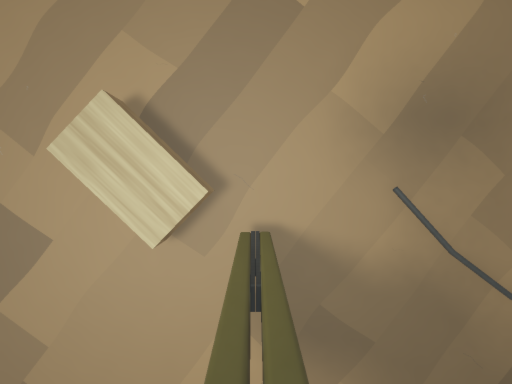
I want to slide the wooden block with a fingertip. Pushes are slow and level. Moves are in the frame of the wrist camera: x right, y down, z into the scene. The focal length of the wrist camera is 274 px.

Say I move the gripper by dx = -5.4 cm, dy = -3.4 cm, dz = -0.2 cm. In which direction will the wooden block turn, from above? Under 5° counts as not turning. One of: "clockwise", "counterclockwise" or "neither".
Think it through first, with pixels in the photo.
The push goes from [255, 242] to [160, 183].
In the photo, it goes mostly left.
The center of mass is at [136, 170].
The push's line passes through the center of mass.
Pushing left, through the center of mass, slides it with almost no turn.
Answer: neither

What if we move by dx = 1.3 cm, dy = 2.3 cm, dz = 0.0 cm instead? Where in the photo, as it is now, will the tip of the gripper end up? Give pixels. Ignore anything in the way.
[277, 282]

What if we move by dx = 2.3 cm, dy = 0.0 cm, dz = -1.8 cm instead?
[299, 249]

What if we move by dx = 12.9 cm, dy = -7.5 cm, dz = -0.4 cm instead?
[484, 111]

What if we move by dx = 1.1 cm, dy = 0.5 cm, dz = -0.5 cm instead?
[274, 252]

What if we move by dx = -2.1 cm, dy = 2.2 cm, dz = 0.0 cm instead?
[219, 281]
